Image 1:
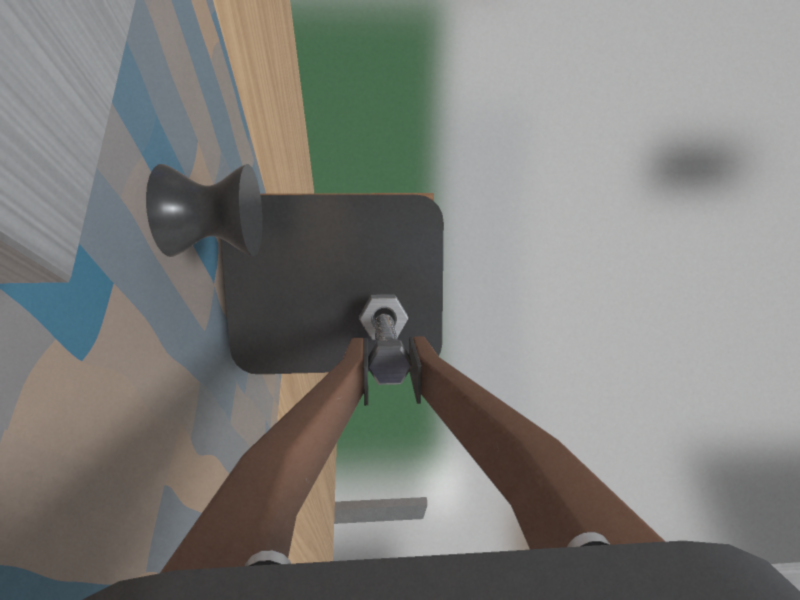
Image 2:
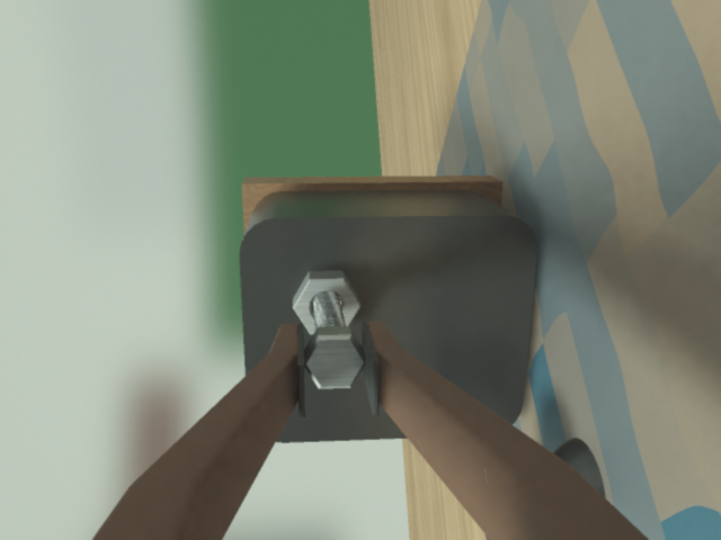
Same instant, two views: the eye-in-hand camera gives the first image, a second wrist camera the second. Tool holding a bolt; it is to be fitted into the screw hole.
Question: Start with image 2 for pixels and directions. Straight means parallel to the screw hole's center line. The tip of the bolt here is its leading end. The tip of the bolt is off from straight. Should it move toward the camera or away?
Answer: toward
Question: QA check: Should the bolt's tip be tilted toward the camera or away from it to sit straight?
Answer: The tip should be tilted 3° toward the camera.
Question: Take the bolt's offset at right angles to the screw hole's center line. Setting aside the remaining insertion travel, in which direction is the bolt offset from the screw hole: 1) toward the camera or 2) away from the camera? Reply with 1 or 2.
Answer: 1
